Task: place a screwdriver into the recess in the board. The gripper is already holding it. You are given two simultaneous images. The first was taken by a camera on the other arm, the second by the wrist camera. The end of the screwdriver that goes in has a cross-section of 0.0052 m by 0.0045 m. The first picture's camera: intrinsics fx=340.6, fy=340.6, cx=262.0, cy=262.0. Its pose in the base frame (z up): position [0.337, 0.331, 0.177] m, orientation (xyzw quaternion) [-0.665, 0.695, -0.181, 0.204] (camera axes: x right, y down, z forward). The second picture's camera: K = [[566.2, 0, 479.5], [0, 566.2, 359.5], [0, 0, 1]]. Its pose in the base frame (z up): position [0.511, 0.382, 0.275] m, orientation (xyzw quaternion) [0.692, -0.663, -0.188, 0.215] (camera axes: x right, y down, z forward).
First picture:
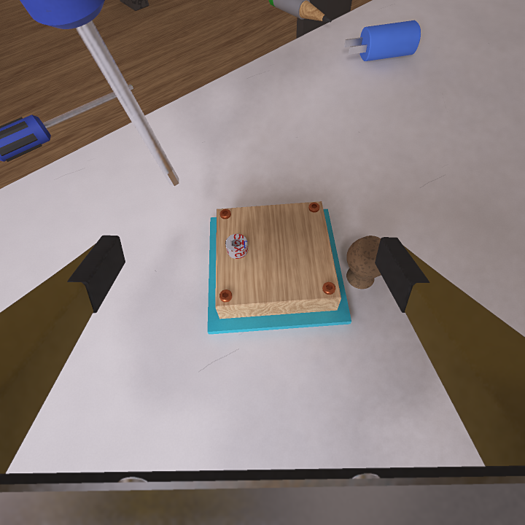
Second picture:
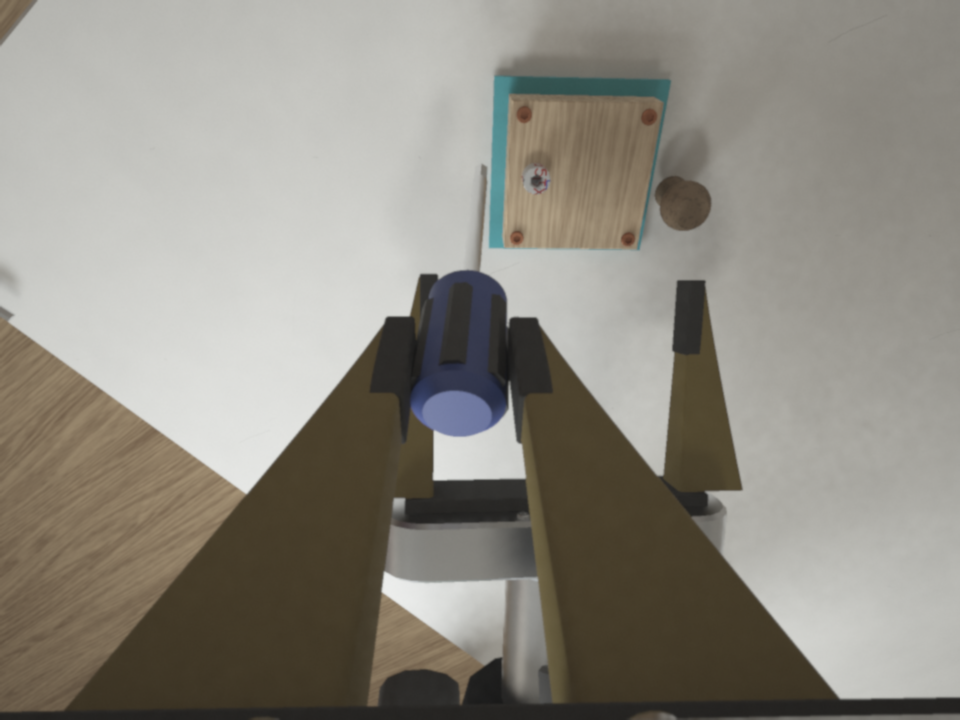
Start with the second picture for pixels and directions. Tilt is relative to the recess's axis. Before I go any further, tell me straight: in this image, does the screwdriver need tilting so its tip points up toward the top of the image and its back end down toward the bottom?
No
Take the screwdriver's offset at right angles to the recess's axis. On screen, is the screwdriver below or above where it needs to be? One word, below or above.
above
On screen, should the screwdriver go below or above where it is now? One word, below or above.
below
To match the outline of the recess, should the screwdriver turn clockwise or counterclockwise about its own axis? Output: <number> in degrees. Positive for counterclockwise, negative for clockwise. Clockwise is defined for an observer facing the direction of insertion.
0
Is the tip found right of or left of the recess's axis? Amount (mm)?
left, 25.1 mm
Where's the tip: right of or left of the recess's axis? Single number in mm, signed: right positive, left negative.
-25.1
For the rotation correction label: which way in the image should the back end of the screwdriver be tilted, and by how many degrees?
Right, 4°
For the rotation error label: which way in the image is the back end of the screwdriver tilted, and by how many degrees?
Left, 4°
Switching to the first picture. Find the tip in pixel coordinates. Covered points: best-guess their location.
(174, 182)
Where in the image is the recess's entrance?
(236, 242)
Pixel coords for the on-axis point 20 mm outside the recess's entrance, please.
(231, 218)
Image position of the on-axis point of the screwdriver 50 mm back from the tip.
(125, 96)
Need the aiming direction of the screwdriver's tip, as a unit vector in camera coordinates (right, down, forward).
[0.10, 0.36, 0.93]
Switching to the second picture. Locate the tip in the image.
(481, 169)
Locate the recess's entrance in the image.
(536, 181)
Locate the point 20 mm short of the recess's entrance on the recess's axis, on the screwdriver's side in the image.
(542, 195)
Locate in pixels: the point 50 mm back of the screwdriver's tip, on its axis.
(474, 241)
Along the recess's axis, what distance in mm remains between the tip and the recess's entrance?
34.1 mm
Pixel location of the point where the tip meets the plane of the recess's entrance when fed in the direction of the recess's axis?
(479, 148)
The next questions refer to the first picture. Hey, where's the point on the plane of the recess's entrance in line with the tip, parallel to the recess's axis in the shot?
(190, 226)
